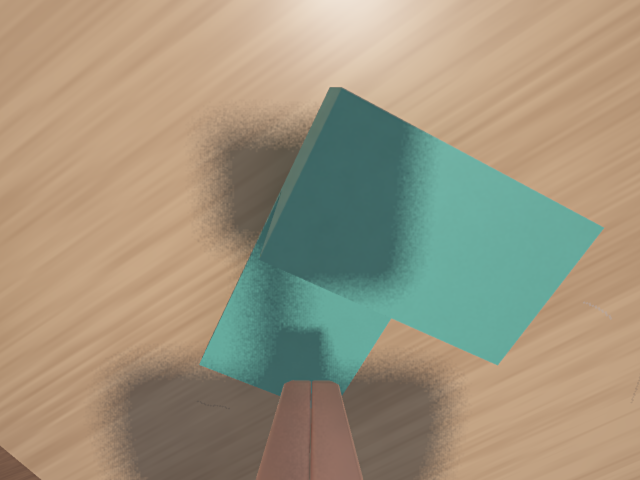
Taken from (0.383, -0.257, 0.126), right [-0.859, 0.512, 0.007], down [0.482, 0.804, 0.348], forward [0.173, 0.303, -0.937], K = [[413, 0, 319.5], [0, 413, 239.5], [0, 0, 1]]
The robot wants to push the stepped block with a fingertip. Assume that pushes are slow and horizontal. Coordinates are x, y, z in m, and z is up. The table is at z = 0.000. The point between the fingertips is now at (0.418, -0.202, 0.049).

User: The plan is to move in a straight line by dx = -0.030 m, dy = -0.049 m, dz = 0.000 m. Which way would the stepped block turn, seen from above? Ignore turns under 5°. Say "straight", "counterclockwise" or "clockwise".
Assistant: clockwise

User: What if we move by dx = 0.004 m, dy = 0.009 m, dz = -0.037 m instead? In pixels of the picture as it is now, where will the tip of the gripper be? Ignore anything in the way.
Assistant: (315, 332)

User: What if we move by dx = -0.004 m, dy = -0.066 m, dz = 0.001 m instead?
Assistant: (136, 123)

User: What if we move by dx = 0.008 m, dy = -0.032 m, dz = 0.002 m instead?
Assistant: (194, 300)

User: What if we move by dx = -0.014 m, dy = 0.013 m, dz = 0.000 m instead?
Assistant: (392, 401)
